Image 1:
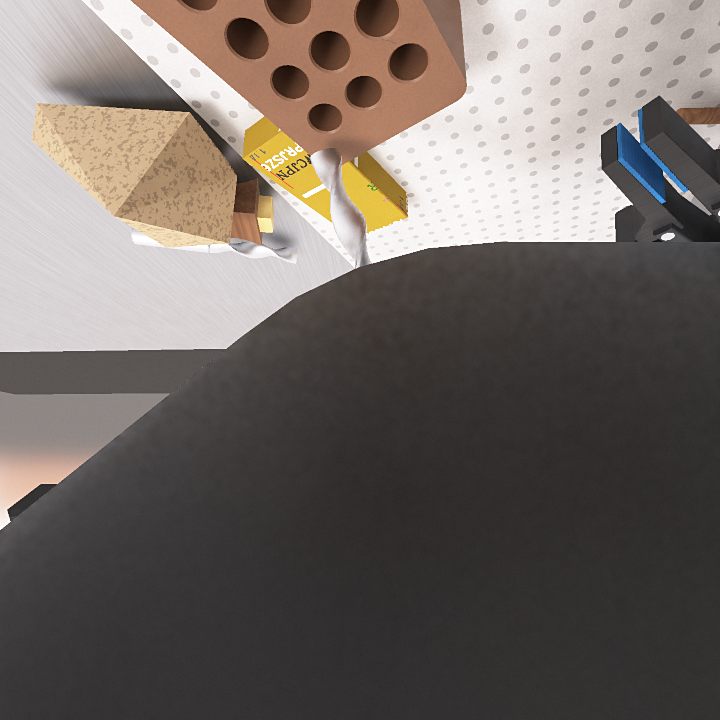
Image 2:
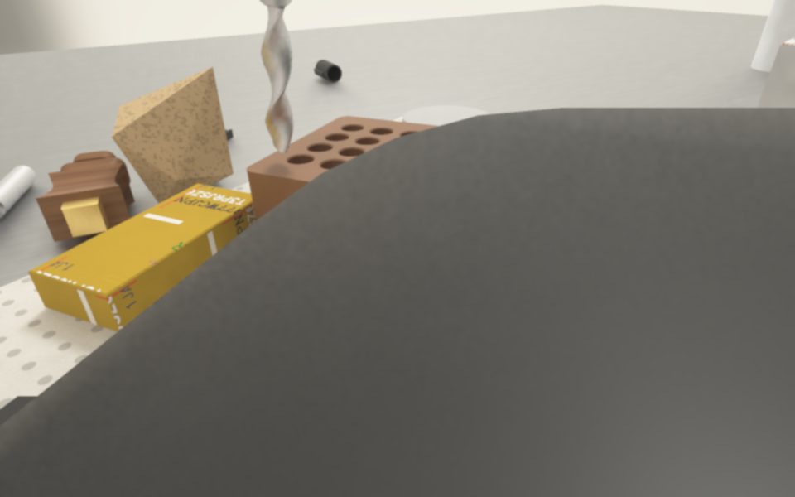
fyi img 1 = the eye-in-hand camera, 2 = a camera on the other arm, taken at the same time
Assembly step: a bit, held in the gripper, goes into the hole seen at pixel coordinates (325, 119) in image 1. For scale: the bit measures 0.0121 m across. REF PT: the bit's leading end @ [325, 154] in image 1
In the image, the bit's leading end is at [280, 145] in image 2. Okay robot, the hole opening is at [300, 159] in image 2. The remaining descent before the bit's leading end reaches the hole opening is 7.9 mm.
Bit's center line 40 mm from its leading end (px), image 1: [356, 242]
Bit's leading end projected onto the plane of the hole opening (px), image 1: [325, 137]

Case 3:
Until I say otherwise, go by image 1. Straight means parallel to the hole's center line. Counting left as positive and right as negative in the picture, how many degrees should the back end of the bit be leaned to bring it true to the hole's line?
17.7°

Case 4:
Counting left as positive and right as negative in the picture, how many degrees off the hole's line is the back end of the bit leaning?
-17.7°
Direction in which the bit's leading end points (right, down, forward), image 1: [-0.30, -0.92, 0.24]
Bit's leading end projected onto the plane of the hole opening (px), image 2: [282, 162]

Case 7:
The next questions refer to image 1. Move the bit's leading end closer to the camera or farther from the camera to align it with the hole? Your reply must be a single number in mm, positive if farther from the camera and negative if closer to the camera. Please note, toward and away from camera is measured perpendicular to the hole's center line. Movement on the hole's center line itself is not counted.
-8.5
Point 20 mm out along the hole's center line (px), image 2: [295, 116]
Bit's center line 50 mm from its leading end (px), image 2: [276, 35]
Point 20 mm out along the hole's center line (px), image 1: [324, 164]

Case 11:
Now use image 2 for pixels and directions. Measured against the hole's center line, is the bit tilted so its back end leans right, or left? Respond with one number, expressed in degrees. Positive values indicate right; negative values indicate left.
5.1
